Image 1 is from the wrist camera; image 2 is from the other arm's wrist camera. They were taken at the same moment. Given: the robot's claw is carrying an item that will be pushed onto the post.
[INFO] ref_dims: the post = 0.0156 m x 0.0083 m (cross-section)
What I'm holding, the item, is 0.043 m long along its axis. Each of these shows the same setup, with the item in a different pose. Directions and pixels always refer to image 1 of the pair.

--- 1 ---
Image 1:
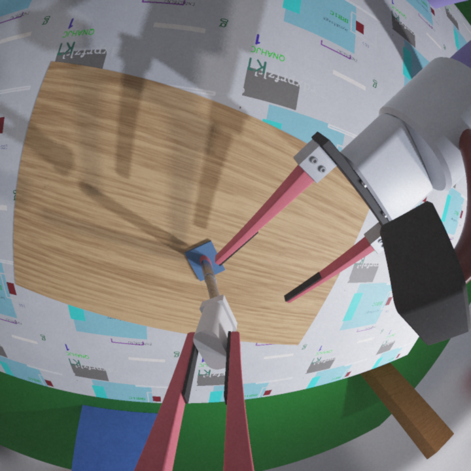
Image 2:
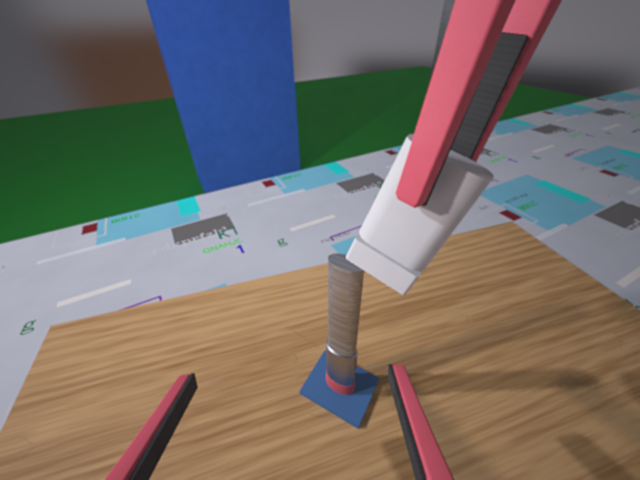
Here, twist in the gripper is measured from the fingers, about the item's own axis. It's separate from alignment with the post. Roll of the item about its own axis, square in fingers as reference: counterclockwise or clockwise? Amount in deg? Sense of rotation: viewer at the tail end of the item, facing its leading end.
counterclockwise, 19 deg
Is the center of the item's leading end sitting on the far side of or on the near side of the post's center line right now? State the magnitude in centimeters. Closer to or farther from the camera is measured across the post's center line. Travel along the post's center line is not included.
near side, 1.53 cm
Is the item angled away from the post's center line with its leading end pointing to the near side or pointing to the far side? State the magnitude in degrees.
far side, 15 deg
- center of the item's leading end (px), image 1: (219, 313)
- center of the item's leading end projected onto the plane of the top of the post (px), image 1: (217, 306)
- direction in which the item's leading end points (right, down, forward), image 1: [0.03, -0.14, 0.99]

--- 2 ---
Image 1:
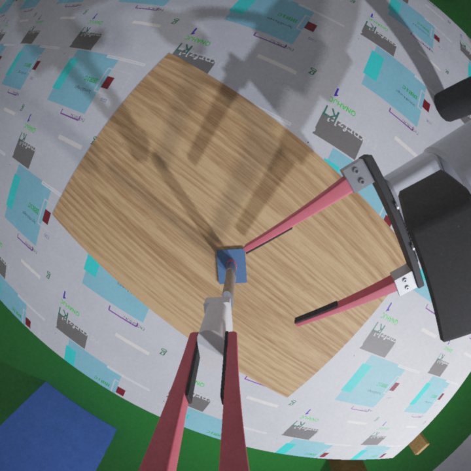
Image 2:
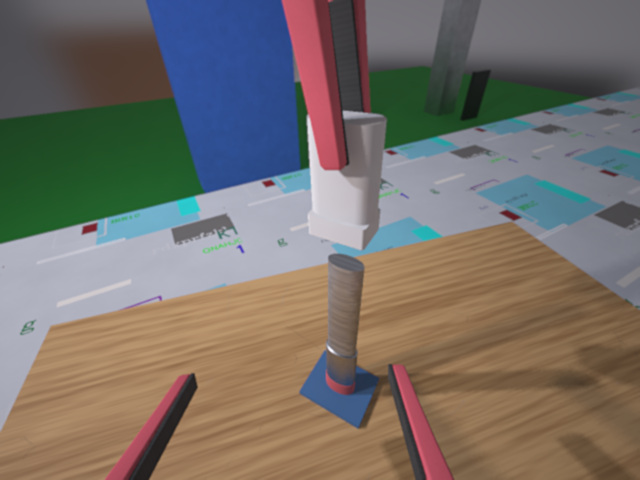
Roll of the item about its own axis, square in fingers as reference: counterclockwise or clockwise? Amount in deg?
0 deg
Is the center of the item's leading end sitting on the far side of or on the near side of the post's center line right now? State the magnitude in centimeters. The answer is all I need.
far side, 0.46 cm
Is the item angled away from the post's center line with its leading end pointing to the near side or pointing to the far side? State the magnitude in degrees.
near side, 2 deg
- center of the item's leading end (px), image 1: (219, 313)
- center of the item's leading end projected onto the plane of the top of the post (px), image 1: (220, 306)
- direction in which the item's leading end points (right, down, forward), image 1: [0.03, -0.14, 0.99]

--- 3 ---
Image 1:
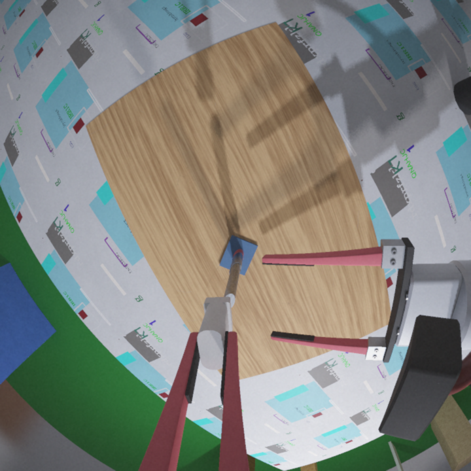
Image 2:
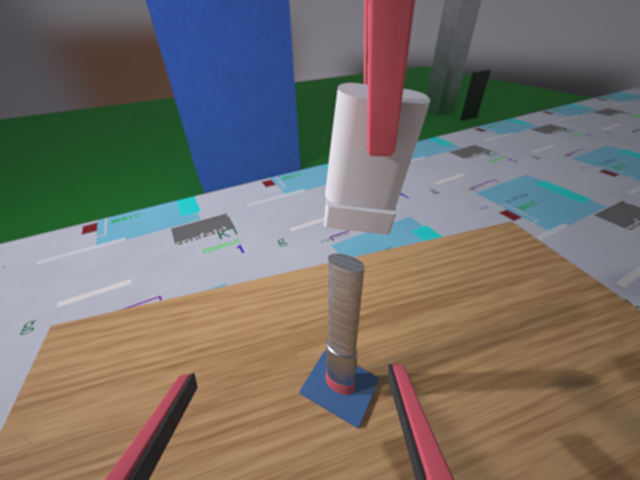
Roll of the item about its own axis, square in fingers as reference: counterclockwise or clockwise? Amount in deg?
0 deg
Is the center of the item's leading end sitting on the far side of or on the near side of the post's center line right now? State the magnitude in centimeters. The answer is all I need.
near side, 0.20 cm
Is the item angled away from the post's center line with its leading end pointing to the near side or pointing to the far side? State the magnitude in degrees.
far side, 7 deg
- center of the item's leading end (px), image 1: (219, 313)
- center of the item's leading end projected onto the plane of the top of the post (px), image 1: (223, 298)
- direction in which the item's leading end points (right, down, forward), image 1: [0.03, -0.14, 0.99]
